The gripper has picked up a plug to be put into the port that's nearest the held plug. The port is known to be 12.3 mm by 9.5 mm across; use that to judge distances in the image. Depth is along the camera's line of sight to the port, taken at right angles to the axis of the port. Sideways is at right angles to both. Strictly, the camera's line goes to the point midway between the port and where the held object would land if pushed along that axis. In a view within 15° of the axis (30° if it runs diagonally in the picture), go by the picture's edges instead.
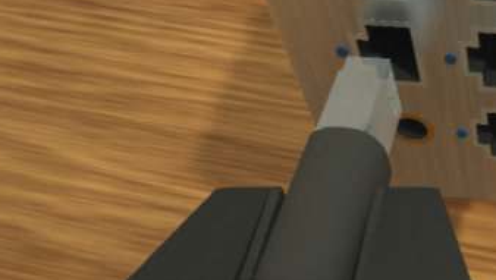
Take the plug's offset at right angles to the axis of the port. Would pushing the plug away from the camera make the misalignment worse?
Yes
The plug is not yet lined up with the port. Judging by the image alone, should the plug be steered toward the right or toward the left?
Toward the right
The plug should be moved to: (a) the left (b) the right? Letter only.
b
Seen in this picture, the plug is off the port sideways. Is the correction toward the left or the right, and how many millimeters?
Toward the right, 1.2 mm
